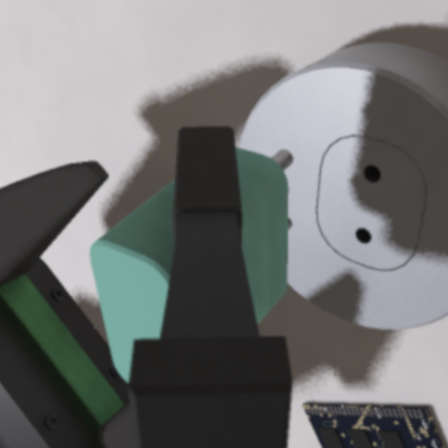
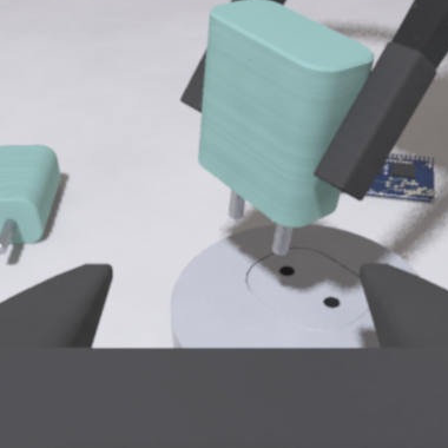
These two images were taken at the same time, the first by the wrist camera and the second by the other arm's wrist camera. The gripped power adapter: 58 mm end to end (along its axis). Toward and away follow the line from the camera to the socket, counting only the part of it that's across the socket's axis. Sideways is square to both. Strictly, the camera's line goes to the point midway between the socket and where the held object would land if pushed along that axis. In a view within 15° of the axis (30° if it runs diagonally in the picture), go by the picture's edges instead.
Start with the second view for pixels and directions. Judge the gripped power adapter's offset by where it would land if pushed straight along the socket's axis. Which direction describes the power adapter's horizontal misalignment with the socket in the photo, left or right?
Left

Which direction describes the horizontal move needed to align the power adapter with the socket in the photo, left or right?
Right

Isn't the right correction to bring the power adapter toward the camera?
No

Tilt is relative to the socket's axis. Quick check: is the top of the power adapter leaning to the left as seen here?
No.

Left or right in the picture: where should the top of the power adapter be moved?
Left

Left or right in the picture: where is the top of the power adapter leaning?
Right
